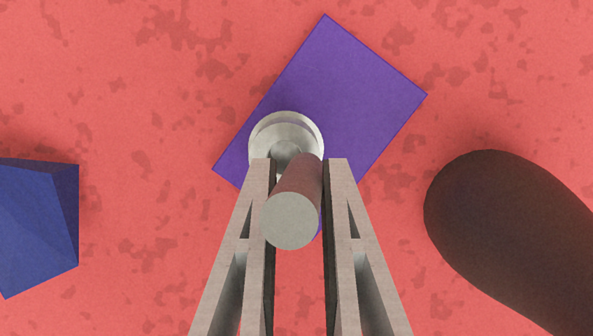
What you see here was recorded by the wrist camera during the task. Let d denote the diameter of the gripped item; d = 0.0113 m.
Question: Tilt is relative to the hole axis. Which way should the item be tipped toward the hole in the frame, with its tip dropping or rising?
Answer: rising

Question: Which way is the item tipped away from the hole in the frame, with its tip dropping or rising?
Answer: dropping

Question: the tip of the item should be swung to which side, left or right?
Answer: left

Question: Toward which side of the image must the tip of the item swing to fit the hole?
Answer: Left

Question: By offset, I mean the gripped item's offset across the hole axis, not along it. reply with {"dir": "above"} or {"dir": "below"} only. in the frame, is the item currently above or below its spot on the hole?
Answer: {"dir": "below"}

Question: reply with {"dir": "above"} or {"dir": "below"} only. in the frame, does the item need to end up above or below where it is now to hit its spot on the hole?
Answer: {"dir": "above"}

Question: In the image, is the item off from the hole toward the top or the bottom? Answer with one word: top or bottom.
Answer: bottom

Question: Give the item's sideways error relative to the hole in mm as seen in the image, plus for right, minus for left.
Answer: +7.0 mm
